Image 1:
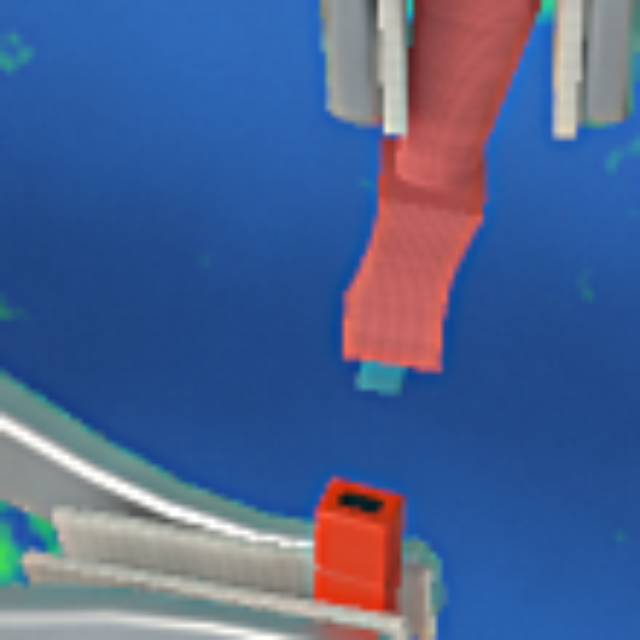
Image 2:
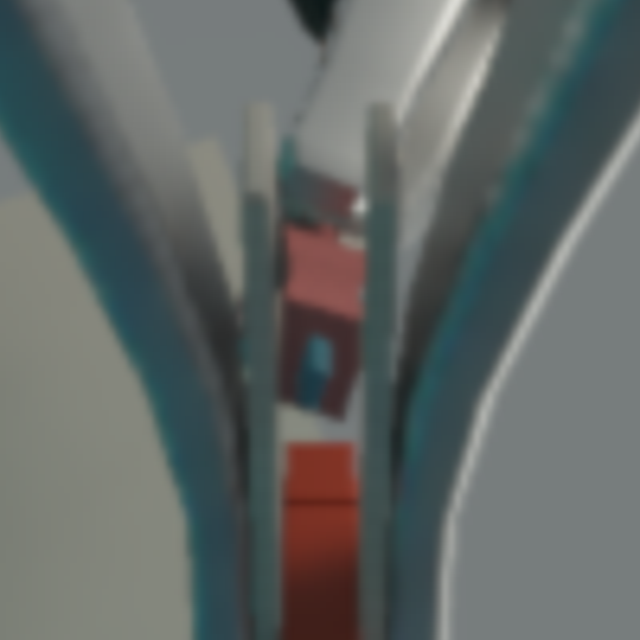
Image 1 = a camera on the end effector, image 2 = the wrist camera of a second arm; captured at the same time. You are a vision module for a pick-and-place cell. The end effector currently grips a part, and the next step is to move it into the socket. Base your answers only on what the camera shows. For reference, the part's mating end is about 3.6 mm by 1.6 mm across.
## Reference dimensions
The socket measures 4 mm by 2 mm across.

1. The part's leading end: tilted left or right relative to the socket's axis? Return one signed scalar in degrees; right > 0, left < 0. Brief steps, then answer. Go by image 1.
Leading end at (379, 385)
30 mm back along its center line: (450, 107)
If it were straight, that would be at (390, 87)
The difference has a component of 60.5 px right
At about 13.47 px/mm, that's 60.5 / 13.47 = 4.5 mm
Its rear end leans asin(4.5 / 30) = 9° that way, so its leading end points left
=> -9
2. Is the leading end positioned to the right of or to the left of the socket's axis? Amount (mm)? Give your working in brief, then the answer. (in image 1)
Leading end at (379, 385), socket at (360, 502)
Gap along the axis ≈ 14.3 mm
Pushed straight in, it lands at (375, 501)
Its miss has a component of 14.5 px right
Scale that way ≈ 11.05 px/mm
Offset = 14.5 / 11.05 = 1.3 mm
=> right, 1.3 mm
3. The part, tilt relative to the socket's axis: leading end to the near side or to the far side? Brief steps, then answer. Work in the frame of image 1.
If it were straight, the part would be seen about 48° from end-on
It's seen about 45° from end-on
Its rear end leans 48 - 45 = 3° to the near side, so its leading end points to the far side
=> far side
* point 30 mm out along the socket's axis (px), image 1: (368, 240)
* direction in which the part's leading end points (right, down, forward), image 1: [-0.23, 0.66, 0.72]
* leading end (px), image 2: (312, 390)
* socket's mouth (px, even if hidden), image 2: (319, 482)
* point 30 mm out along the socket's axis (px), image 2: (319, 274)
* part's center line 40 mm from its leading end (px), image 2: (315, 225)
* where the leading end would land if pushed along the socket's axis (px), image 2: (312, 497)
